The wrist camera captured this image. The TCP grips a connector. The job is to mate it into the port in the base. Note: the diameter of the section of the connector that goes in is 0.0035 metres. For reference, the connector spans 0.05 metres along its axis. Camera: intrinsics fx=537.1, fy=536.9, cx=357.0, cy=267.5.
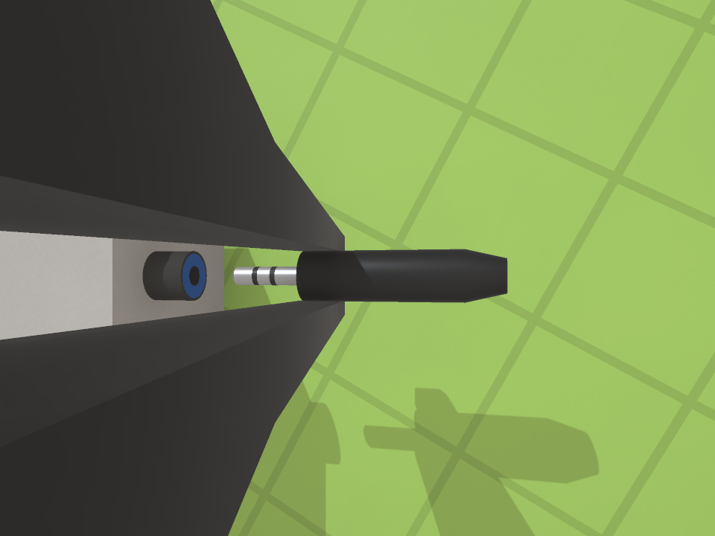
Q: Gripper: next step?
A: It's lined up and straight, so slide it straight in.

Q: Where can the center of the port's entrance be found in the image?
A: [194, 275]

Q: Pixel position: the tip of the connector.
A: [235, 275]

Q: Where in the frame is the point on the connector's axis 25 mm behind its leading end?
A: [362, 275]

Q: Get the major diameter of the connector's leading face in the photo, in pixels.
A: 13

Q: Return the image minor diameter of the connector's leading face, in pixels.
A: 6

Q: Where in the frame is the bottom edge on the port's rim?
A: [194, 285]

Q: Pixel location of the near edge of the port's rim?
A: [189, 275]

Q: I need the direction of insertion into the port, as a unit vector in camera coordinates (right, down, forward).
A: [-0.97, 0.00, 0.23]

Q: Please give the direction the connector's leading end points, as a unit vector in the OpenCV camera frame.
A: [-0.97, 0.00, 0.23]

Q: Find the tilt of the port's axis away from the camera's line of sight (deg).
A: 60

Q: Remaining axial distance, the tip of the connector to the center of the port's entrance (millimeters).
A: 8.7 mm

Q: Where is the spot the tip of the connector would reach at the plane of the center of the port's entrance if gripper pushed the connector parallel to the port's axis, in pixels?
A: [194, 275]
